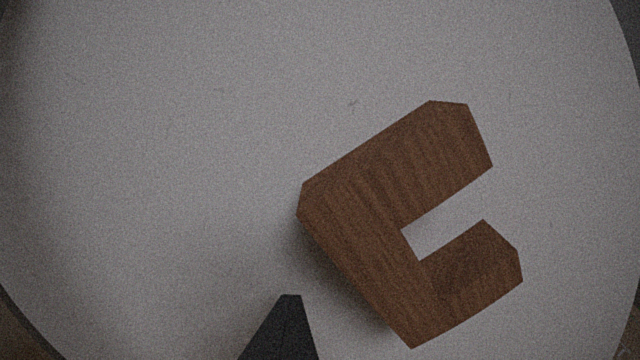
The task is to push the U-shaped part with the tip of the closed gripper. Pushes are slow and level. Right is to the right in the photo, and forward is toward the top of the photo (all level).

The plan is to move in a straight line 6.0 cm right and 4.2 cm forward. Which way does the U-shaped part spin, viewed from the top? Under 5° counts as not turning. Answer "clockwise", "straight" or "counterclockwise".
clockwise

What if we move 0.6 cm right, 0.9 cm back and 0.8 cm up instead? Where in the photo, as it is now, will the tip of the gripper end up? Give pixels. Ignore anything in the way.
(306, 329)
